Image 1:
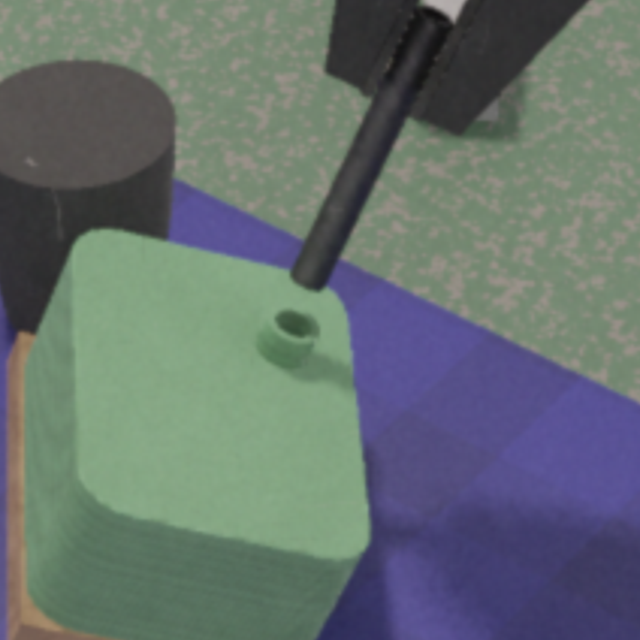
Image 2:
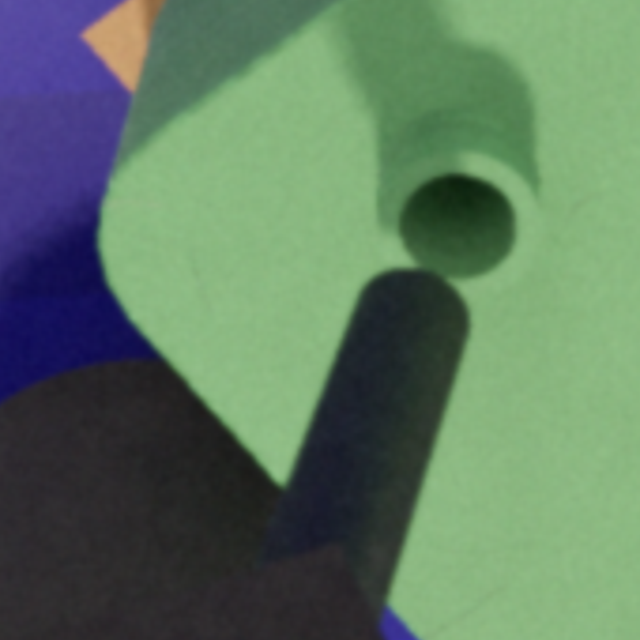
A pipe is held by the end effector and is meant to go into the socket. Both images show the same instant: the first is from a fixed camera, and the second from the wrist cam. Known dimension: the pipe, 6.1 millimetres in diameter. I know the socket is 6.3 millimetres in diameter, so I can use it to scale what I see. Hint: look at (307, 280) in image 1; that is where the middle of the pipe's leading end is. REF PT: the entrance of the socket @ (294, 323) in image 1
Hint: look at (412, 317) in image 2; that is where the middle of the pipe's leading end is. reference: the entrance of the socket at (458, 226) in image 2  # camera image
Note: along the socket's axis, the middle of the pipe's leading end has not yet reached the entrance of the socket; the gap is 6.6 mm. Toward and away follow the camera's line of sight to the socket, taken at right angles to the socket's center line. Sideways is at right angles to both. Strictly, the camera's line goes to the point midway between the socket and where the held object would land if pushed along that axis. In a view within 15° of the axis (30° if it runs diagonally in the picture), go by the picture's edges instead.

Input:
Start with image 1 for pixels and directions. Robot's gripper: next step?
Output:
Tilt the pipe's rear end 10 degrees to the near side, pivoting on its tip. Shift the pipe 1.1 mm right and 2.8 mm to the near side. Then slide it straight in.
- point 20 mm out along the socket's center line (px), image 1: (340, 230)
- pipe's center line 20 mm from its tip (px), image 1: (358, 174)
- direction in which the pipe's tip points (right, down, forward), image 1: [-0.32, 0.77, 0.56]
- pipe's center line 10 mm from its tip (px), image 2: (374, 428)
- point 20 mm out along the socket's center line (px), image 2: (458, 423)
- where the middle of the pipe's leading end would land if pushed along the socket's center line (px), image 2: (414, 258)
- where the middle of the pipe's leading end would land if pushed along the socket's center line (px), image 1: (292, 310)
